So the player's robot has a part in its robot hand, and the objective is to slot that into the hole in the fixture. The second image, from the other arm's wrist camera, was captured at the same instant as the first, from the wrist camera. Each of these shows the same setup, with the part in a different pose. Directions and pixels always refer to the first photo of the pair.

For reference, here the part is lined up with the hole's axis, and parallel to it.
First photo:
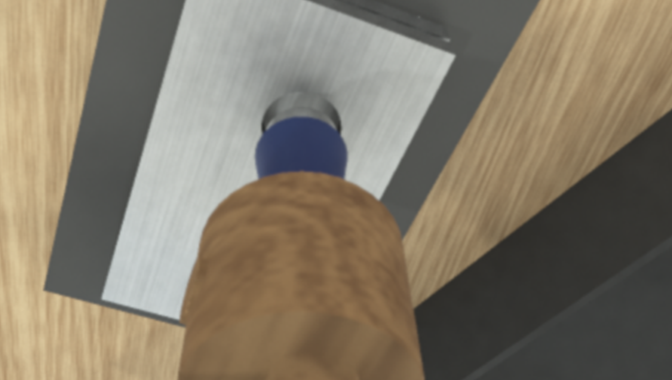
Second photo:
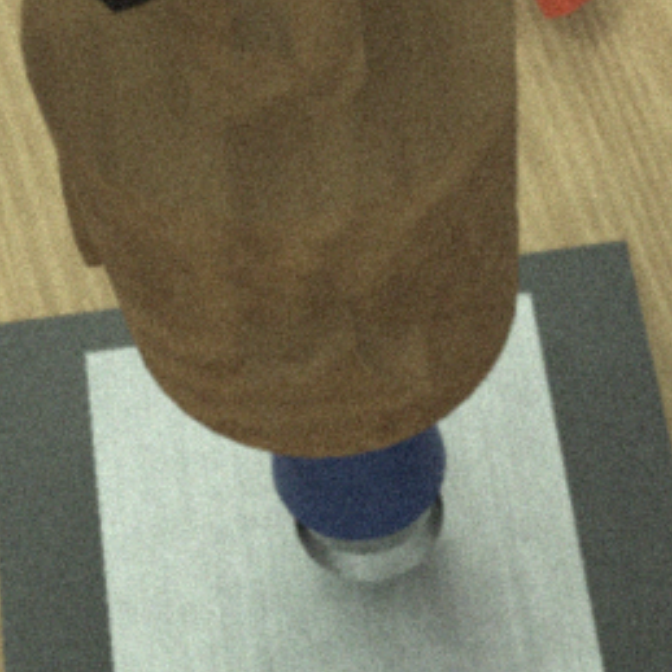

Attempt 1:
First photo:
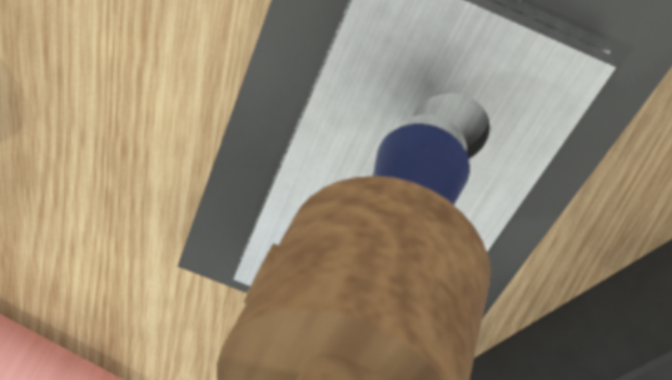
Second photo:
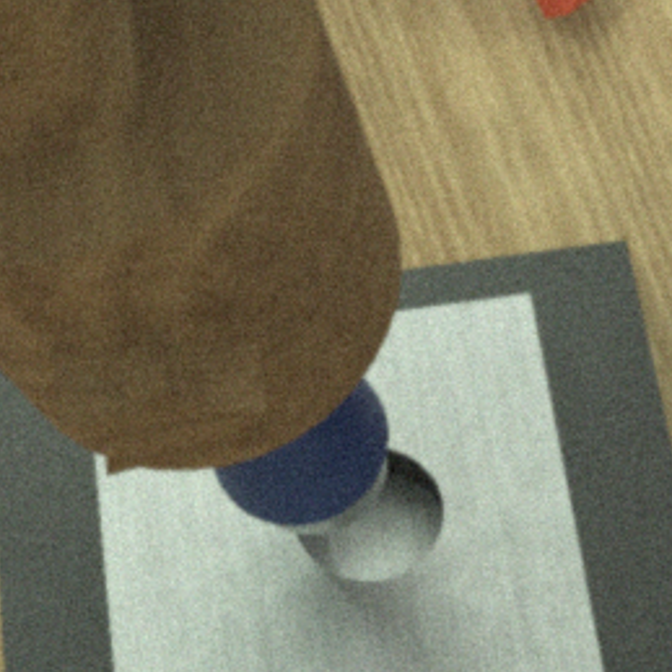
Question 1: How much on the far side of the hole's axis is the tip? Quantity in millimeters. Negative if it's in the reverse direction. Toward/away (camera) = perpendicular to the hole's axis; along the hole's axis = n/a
-2

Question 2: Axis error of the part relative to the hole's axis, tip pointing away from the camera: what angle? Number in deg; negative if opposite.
0

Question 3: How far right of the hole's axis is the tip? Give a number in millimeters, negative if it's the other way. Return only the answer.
-4
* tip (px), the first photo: (429, 146)

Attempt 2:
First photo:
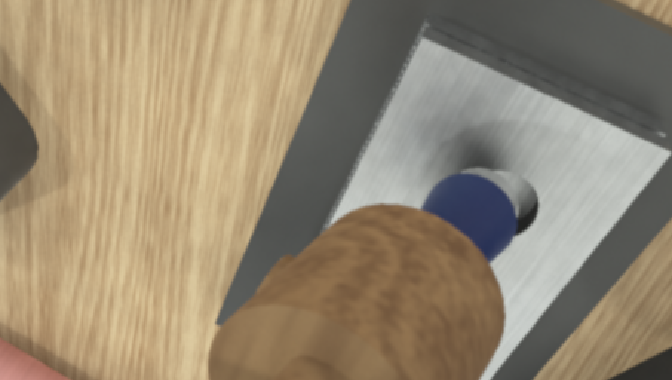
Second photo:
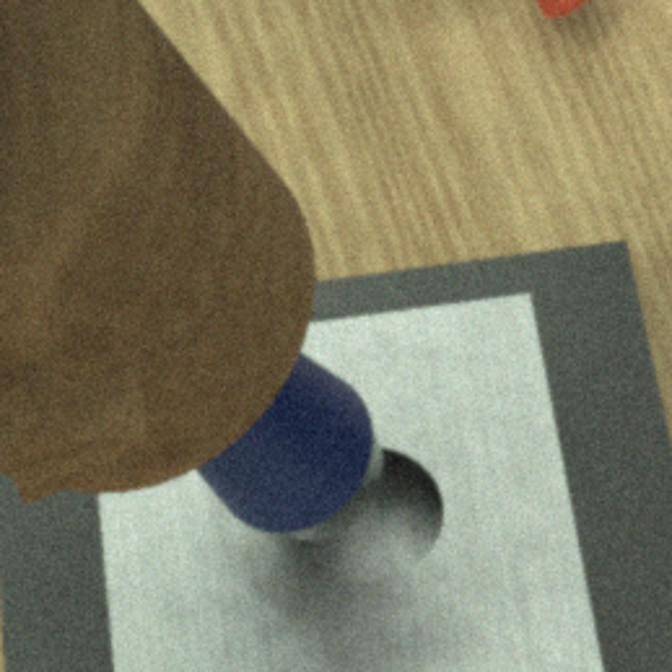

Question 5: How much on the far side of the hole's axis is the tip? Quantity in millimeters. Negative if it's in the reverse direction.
-5

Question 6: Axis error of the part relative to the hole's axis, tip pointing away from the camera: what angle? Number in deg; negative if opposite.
+6

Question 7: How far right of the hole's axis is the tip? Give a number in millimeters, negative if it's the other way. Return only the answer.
-3
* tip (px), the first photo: (482, 201)

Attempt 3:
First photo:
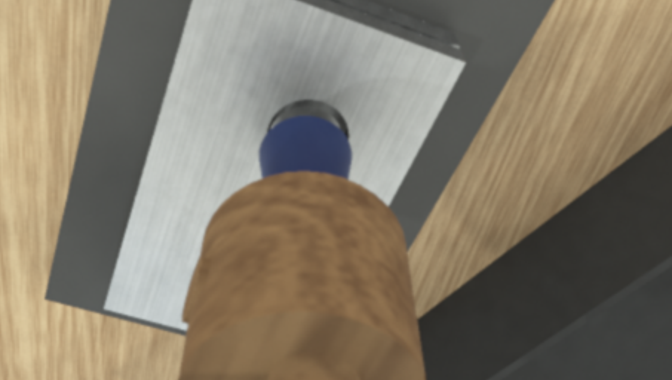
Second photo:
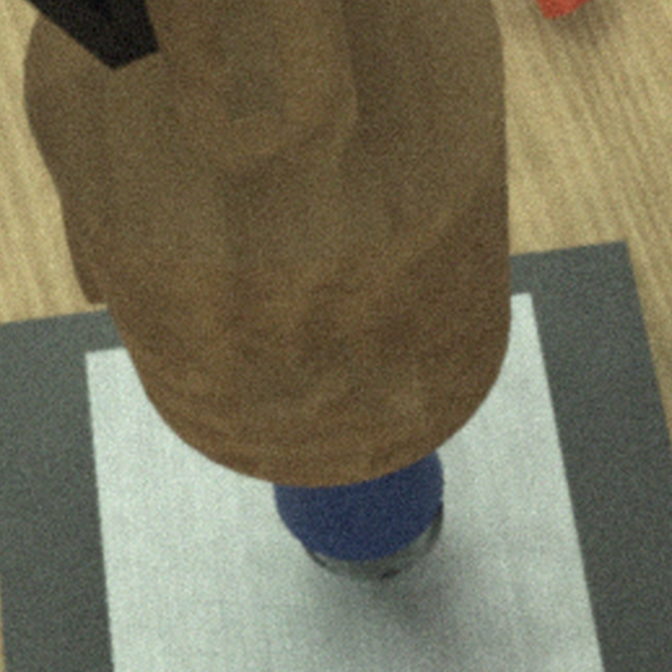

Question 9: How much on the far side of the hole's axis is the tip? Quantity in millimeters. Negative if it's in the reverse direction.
0

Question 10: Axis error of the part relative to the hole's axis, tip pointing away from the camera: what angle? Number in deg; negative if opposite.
0

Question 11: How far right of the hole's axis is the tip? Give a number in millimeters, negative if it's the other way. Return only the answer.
-1
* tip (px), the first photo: (305, 138)

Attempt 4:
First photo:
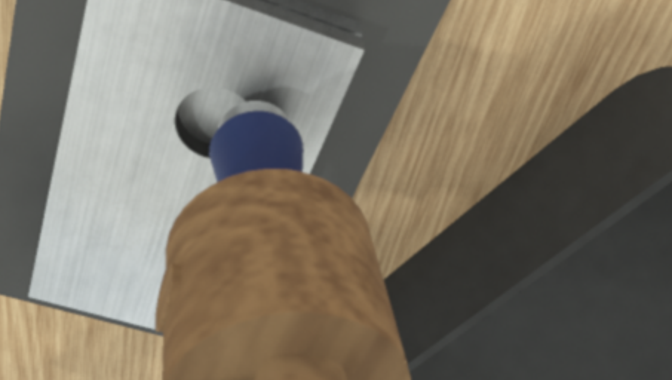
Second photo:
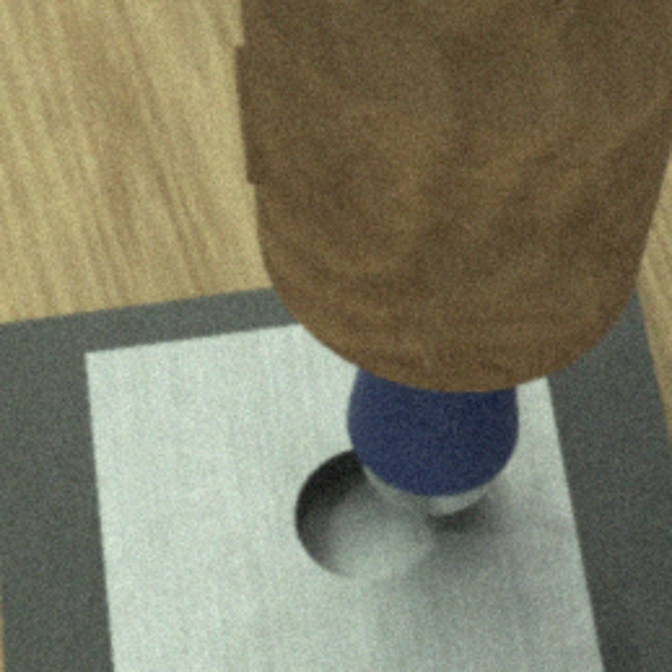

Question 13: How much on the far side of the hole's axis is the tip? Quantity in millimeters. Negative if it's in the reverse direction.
-2

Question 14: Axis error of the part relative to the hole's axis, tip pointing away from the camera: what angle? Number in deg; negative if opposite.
0

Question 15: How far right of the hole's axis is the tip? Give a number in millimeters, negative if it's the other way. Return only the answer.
+9
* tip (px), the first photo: (254, 132)
